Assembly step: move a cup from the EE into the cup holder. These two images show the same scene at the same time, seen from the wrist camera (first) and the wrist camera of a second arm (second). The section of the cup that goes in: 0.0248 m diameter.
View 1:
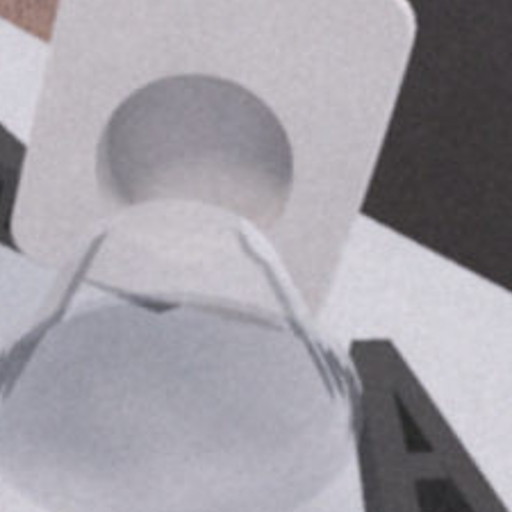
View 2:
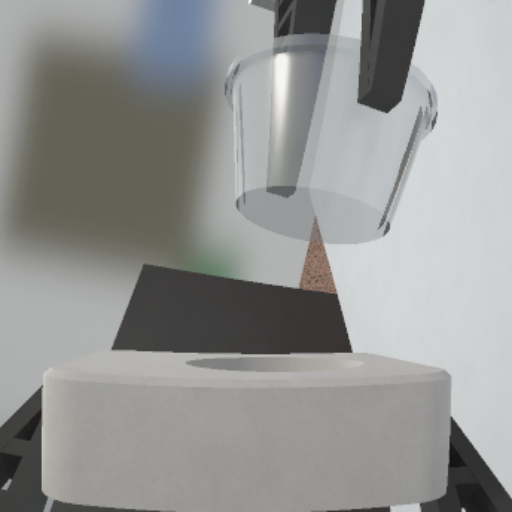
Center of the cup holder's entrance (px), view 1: [193, 170]
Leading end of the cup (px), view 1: [173, 288]
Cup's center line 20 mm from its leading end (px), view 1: [167, 420]
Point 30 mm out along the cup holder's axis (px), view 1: [166, 268]
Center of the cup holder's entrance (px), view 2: [274, 363]
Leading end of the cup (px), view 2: [312, 218]
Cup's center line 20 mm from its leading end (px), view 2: [329, 109]
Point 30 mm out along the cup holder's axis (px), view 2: [275, 170]
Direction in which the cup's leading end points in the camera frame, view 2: [-0.23, 0.89, -0.39]
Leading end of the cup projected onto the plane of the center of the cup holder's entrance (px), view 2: [312, 362]
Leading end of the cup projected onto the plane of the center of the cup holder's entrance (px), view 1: [192, 212]
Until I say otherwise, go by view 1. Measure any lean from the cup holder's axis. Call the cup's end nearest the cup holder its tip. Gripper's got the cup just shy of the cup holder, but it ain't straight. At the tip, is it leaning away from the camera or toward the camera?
Toward
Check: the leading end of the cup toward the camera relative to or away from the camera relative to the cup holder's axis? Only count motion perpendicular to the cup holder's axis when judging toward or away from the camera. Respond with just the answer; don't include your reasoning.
Away
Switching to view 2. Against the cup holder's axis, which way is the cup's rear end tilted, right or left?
Right
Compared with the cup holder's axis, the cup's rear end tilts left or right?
Right
